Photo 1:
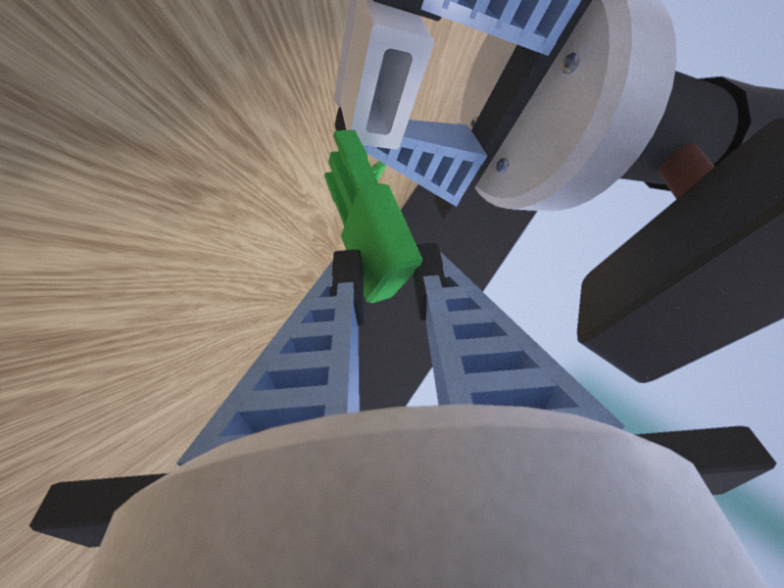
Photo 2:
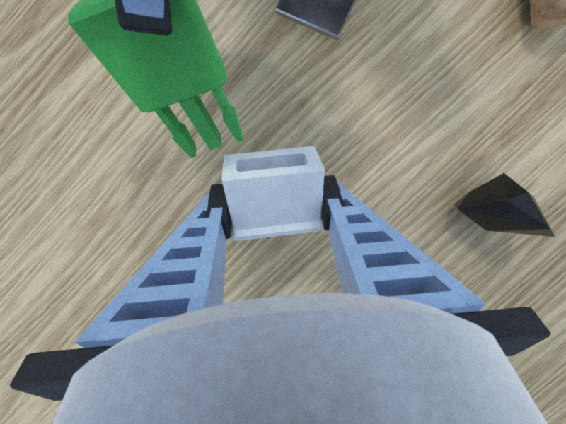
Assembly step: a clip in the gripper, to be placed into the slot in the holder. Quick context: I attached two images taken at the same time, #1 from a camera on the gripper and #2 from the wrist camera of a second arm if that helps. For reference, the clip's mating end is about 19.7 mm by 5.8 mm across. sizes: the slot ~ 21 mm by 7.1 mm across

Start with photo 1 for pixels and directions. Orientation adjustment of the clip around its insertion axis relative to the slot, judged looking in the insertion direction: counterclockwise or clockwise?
clockwise

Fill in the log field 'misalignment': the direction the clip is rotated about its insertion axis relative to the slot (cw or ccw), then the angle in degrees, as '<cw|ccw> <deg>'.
ccw 2

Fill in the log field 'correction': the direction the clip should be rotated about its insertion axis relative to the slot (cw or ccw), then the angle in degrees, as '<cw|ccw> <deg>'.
cw 2

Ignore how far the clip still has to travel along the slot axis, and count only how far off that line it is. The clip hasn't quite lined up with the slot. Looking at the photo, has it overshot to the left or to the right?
It has overshot to the left.

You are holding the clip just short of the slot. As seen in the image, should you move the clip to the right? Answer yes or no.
Yes

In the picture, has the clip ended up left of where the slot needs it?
Yes

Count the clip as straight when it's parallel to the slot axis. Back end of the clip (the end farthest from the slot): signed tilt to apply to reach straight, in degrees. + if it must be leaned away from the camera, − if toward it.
-19°

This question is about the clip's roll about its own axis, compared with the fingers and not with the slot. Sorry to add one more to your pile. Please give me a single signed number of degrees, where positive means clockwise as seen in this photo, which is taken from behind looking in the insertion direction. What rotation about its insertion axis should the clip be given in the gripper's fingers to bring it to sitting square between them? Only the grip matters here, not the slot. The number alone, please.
-20

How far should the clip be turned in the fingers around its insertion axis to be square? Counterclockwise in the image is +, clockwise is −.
20°

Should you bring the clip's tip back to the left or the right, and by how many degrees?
The right, 8°

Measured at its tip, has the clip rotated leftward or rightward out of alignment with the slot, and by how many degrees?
Leftward, 8°

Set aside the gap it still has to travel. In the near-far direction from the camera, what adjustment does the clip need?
Move it nearer the camera.

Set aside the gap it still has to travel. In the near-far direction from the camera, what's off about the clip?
It's too far from the camera.
